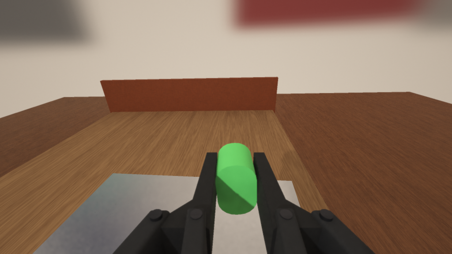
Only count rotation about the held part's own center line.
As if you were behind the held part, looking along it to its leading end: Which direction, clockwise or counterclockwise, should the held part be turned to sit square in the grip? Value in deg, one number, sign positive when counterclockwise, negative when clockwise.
-4.2
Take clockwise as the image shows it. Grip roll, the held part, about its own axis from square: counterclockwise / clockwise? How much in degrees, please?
Counterclockwise, 4.2 degrees
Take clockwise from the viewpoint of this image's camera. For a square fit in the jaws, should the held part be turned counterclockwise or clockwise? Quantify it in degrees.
Clockwise, 4.2 degrees
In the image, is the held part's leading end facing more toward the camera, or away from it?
Away
